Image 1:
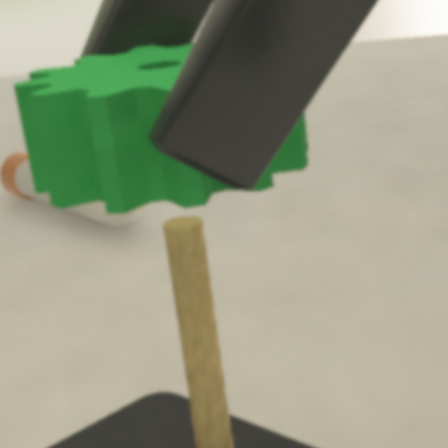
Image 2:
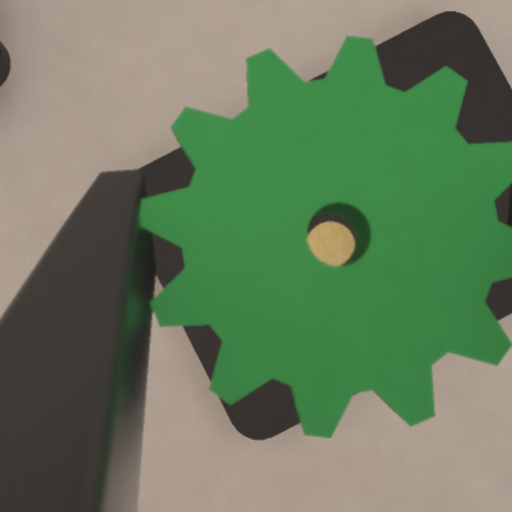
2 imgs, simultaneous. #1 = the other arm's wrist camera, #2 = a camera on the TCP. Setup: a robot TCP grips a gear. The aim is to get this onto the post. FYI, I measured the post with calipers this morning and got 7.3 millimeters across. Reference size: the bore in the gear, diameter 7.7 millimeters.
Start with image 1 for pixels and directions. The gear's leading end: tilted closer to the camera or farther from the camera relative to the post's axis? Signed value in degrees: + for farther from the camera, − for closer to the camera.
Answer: 0.0

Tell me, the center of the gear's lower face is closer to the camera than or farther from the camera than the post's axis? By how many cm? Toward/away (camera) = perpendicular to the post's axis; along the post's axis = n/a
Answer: 0.1 cm closer

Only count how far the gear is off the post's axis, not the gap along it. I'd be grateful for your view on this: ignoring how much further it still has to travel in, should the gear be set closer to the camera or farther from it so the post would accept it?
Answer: farther

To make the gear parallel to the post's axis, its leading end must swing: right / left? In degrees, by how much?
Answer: 0.0 degrees

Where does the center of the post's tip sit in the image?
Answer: x=182, y=222

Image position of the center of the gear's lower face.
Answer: x=174, y=169

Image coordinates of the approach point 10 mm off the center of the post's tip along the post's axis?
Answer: x=174, y=168

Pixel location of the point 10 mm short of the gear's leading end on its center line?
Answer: x=166, y=113

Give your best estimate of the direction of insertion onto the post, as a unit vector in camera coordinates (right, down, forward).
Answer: [0.09, 0.92, 0.38]

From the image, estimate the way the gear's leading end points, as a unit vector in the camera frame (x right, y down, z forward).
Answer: [0.09, 0.92, 0.38]

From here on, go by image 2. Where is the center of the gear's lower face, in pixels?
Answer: x=327, y=240

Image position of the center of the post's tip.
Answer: x=330, y=245

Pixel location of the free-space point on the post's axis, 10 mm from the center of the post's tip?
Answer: x=336, y=243

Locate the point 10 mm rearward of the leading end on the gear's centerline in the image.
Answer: x=333, y=237

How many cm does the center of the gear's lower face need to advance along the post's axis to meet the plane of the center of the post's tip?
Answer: 1.0 cm

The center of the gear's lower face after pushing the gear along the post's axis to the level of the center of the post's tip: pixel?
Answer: x=322, y=243

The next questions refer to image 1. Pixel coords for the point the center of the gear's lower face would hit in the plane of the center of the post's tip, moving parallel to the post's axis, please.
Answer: x=182, y=224

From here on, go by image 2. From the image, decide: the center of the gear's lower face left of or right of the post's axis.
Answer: left

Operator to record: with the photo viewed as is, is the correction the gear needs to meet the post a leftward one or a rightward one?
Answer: Rightward
